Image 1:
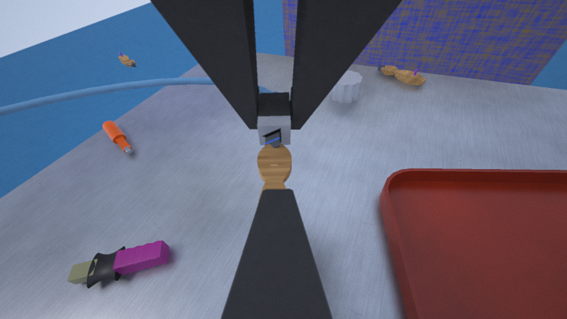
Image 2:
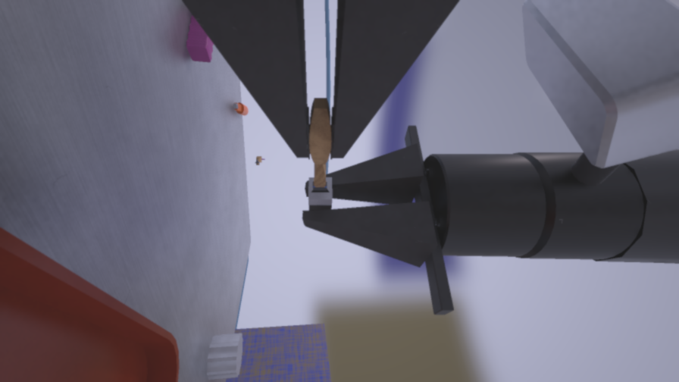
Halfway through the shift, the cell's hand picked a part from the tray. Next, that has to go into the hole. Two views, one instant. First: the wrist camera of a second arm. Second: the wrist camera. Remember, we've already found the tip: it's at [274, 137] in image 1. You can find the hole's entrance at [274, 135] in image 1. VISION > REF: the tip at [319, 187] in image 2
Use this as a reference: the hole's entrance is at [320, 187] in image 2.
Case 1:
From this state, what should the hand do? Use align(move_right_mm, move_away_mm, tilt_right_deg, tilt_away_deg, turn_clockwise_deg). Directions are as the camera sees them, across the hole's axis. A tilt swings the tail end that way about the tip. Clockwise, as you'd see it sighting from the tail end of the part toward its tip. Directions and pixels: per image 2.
align(0.3, 0.1, 0, 0, 0)
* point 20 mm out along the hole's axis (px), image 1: [274, 172]
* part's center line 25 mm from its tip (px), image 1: [274, 184]
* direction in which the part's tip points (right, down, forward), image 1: [0.00, -0.80, 0.59]
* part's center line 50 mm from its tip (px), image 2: [320, 118]
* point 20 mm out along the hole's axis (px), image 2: [320, 165]
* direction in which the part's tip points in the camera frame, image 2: [-0.04, 0.54, 0.84]
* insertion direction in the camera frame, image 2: [-0.03, 0.55, 0.84]
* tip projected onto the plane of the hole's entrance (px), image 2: [319, 188]
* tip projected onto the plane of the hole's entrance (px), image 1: [274, 136]
